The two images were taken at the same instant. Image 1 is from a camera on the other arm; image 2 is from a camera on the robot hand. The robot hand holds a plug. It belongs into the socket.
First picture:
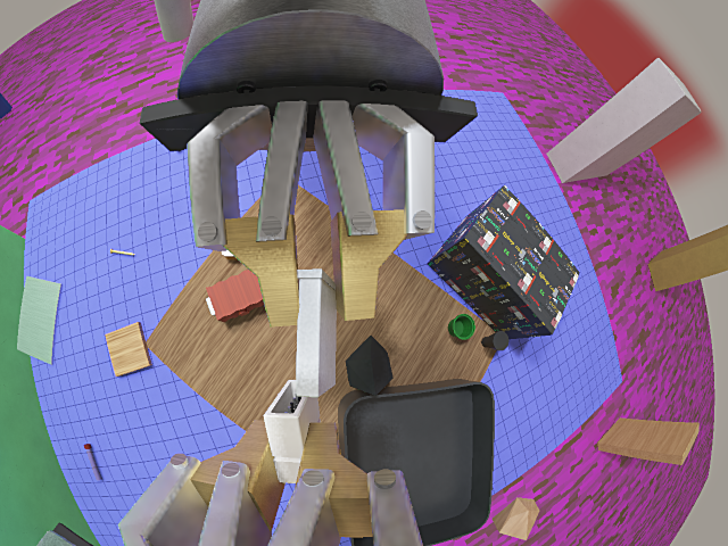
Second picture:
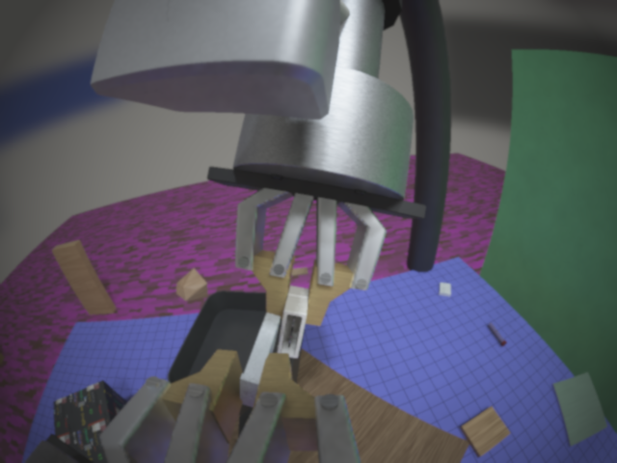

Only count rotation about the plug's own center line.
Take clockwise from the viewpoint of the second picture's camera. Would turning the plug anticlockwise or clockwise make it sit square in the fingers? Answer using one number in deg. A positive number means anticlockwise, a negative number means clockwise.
16
